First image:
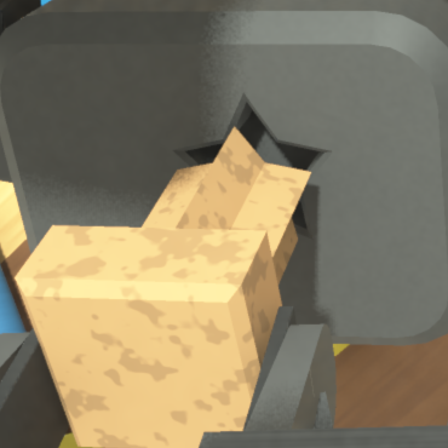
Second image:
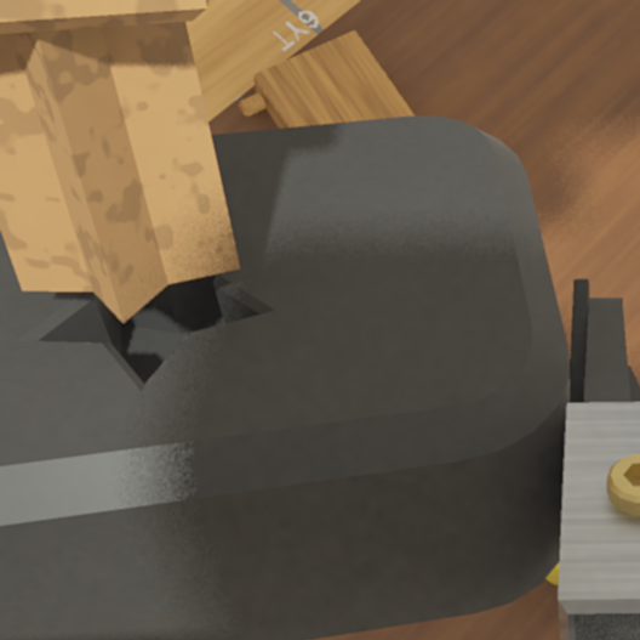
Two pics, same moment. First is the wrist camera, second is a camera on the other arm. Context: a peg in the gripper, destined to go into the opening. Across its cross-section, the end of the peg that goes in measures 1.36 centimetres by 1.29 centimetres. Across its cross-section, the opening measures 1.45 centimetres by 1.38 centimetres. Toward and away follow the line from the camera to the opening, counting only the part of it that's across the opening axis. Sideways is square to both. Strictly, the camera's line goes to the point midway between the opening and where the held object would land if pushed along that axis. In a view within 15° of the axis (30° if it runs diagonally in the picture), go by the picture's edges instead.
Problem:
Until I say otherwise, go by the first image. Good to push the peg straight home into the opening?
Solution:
Not yet. Swing the peg's tail end 8.3° toward the top of the picture, pivoting on its tip. Then guide it straight in.
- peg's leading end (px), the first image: (247, 190)
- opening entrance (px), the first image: (255, 175)
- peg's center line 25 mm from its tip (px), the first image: (163, 351)
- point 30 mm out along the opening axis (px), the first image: (149, 324)
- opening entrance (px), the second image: (150, 298)
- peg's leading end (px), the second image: (136, 261)
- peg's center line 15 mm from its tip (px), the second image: (76, 47)
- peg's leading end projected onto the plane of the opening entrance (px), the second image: (149, 296)
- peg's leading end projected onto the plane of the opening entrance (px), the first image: (257, 177)
